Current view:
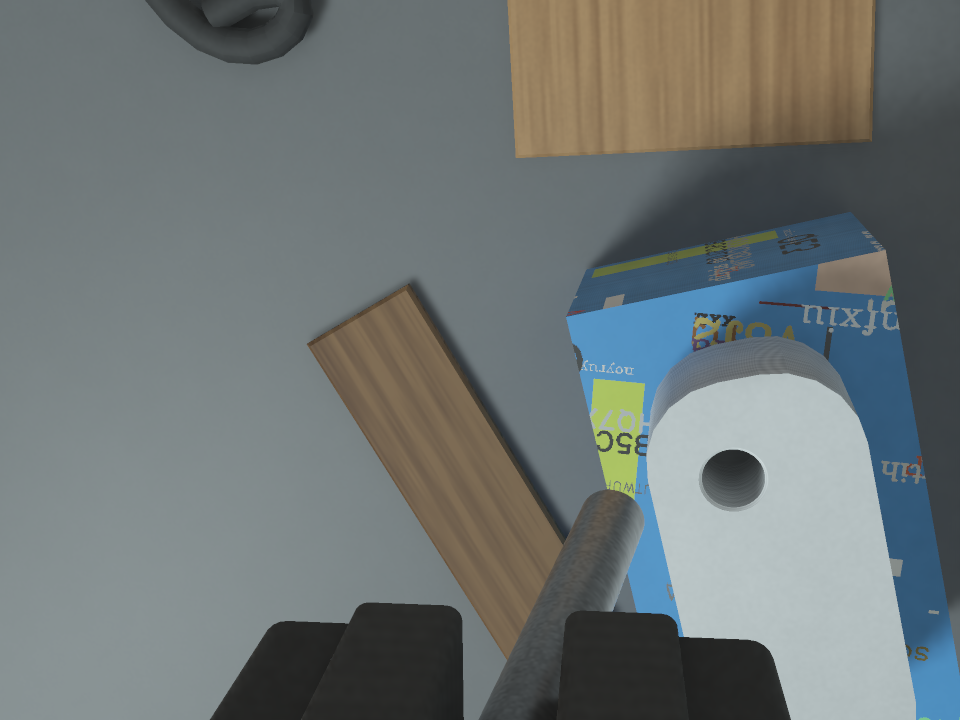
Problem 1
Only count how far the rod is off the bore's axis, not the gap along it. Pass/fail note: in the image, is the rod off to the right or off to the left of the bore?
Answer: Off to the left
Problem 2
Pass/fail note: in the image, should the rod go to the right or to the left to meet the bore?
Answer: To the right
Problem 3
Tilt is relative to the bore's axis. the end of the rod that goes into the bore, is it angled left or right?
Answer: right
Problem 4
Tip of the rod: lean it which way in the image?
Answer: Left
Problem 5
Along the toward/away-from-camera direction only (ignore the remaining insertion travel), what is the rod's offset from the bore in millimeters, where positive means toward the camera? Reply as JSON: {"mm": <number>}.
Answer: {"mm": 4.2}
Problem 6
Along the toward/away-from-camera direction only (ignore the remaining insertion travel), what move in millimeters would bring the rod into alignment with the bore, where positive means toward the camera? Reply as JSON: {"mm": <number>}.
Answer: {"mm": -4.2}
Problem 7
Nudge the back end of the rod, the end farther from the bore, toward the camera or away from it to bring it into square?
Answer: Toward the camera
